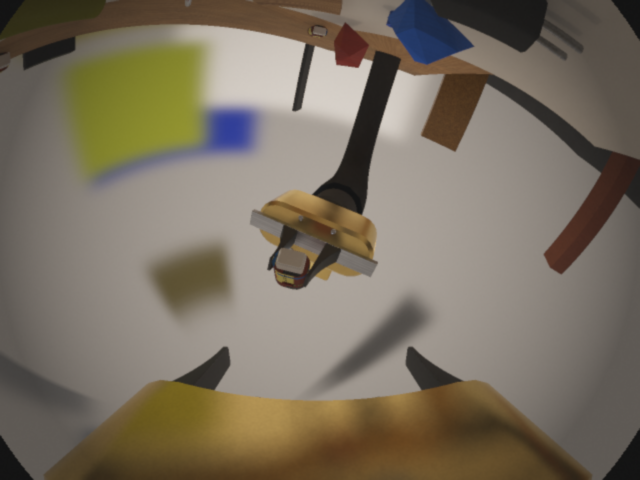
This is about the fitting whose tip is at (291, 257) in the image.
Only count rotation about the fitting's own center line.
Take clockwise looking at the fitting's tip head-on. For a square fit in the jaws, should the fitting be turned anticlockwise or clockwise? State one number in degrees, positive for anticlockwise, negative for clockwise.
-12

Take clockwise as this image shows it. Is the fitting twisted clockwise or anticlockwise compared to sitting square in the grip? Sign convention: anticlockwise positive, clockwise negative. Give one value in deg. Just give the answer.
12
